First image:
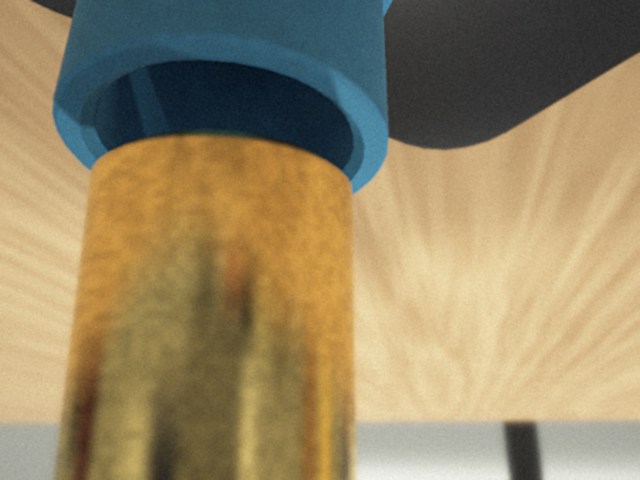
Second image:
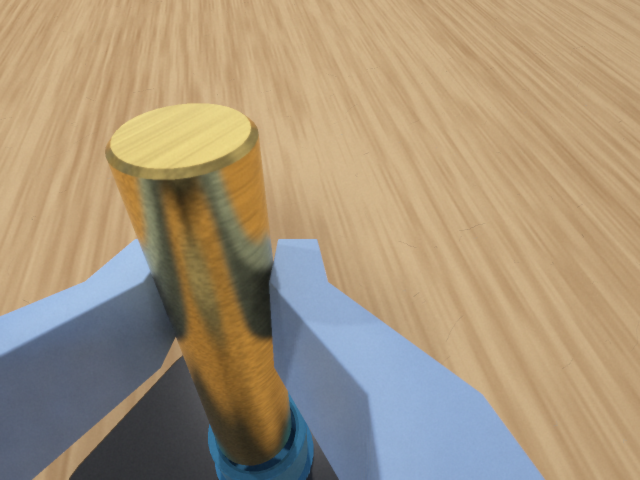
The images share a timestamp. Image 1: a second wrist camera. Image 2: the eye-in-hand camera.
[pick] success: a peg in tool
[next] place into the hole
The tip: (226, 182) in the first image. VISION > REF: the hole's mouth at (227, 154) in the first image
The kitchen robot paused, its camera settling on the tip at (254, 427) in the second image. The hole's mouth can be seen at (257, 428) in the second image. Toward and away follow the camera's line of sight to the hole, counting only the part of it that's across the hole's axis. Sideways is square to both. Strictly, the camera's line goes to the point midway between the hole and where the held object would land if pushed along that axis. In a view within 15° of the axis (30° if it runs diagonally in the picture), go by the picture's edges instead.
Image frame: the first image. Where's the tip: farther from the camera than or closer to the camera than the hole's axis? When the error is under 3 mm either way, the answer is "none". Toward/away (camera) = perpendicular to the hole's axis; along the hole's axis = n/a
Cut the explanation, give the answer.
none
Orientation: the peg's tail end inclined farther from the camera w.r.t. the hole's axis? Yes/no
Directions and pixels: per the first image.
yes
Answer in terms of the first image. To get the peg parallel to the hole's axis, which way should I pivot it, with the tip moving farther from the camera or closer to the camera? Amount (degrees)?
farther, 6.5°
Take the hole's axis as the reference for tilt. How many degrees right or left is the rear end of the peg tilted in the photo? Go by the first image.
2.0° right.
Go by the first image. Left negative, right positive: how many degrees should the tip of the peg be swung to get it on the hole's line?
2.0°
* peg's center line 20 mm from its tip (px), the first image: (214, 421)
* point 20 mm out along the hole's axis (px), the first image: (207, 375)
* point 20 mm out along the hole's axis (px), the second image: (248, 402)
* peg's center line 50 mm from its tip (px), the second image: (228, 321)
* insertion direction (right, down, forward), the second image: [0.00, 0.67, 0.75]
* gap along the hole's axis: 3.4 mm
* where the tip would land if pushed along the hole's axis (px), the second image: (255, 431)
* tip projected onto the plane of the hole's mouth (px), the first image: (229, 148)
